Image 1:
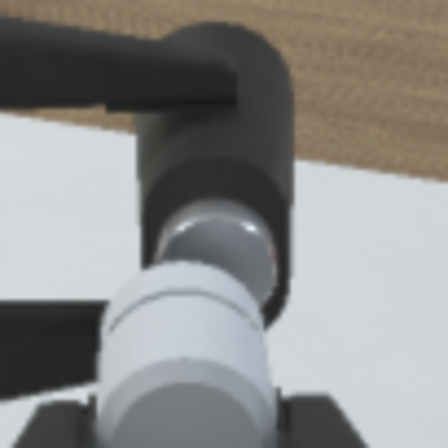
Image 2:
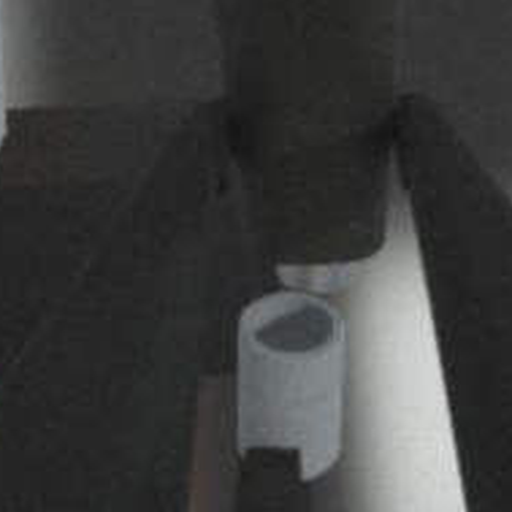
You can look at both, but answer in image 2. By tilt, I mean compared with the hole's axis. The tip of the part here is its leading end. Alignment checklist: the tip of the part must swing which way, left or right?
left

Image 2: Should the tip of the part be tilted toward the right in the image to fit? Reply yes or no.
no

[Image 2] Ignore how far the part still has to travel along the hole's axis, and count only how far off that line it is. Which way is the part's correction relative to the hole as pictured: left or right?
Left

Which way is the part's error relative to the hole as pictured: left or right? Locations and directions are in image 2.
Right

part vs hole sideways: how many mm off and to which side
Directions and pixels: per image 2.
3.5 mm, right

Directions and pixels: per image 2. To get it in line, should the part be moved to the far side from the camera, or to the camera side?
To the camera side, 3.6 mm.

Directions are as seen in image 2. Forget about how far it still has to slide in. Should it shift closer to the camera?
Yes
